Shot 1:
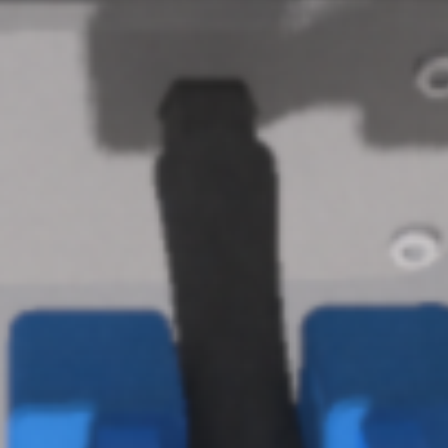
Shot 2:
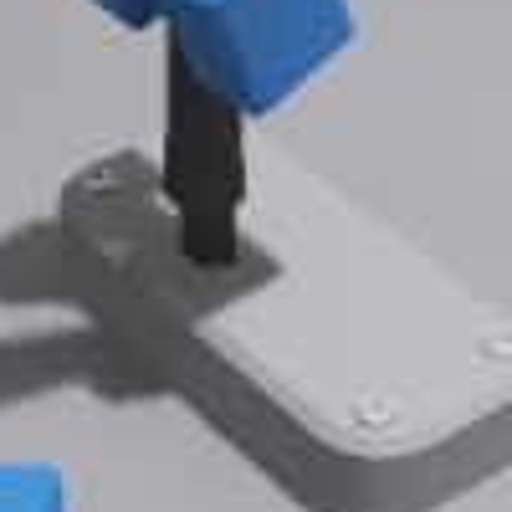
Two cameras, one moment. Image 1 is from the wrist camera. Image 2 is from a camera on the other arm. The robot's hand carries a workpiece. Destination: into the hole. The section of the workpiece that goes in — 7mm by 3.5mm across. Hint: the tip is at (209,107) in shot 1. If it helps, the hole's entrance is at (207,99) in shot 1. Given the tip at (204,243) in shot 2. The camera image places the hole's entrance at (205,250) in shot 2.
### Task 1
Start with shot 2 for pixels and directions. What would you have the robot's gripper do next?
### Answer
It's lined up and straight, so push it straight in.
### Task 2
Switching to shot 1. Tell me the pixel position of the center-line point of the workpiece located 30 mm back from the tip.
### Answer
(237,409)
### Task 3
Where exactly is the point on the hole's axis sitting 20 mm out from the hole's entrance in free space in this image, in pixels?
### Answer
(225,290)
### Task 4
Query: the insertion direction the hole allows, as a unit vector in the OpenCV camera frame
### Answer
[-0.03, -0.74, 0.67]
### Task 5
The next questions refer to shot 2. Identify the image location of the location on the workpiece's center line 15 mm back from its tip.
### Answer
(204,126)
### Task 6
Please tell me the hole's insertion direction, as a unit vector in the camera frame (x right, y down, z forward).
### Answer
[-0.05, 0.70, 0.71]
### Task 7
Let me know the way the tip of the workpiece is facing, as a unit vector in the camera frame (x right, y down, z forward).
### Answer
[-0.05, 0.70, 0.72]
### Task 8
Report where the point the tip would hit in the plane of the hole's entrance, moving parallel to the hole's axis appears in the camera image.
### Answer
(205,250)
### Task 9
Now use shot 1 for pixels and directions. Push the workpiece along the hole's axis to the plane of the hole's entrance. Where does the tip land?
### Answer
(208,98)
